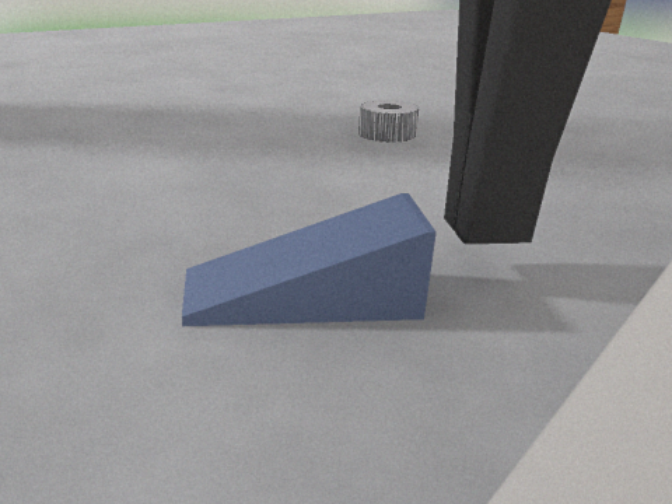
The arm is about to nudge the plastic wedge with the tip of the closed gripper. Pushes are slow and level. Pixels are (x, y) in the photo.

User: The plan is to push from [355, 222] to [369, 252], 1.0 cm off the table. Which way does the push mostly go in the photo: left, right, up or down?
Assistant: down

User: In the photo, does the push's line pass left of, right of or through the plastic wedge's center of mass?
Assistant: Right of it

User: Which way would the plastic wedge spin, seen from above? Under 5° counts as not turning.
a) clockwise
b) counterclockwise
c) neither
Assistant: a
